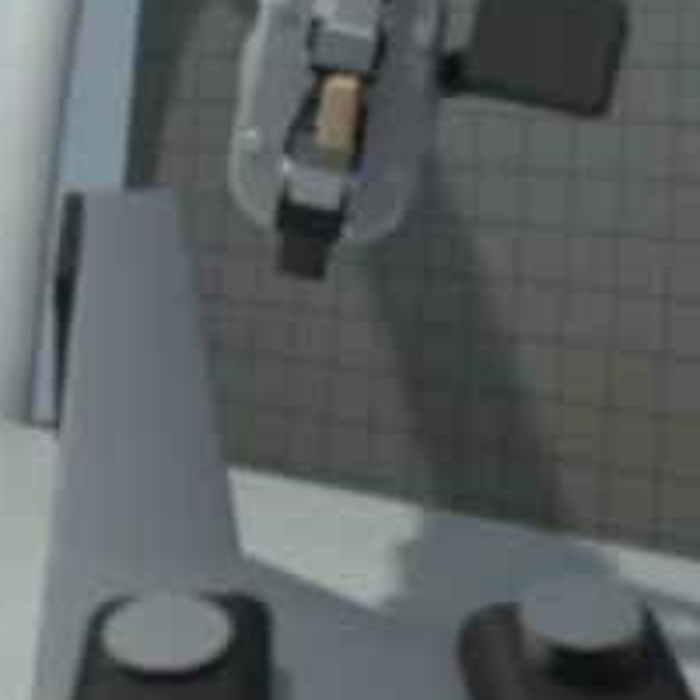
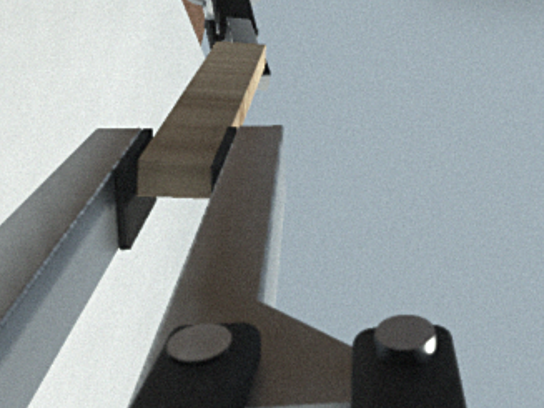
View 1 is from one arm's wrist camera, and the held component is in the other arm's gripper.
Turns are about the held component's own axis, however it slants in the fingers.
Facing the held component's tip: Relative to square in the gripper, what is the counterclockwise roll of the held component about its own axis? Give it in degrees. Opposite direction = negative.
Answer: 5

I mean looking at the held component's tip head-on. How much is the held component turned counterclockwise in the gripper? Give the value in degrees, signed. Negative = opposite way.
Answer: 5
